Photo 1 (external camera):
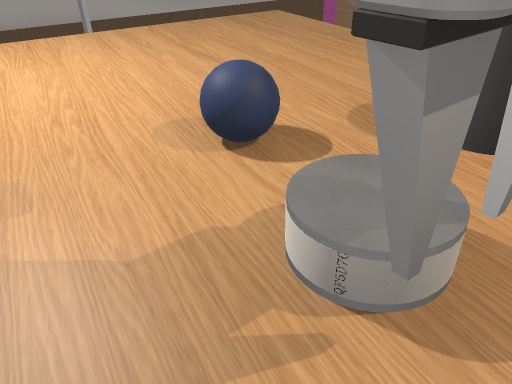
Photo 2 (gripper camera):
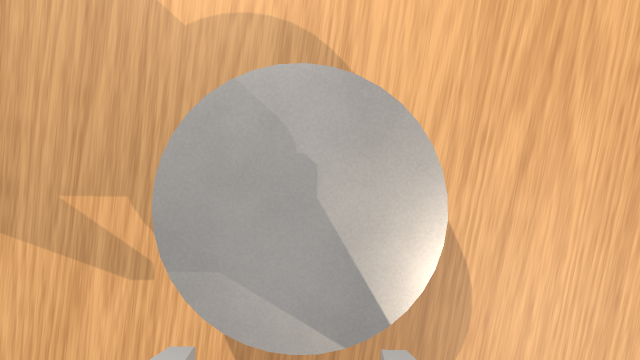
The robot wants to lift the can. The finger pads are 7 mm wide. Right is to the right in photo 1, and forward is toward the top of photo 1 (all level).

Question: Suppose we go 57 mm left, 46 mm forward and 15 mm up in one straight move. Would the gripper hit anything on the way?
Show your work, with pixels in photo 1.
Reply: Path of the gripper's tip: (452, 241) to (304, 159)
Height above the table: 35 mm to 50 mm
Nothing is in the way.
Answer: No
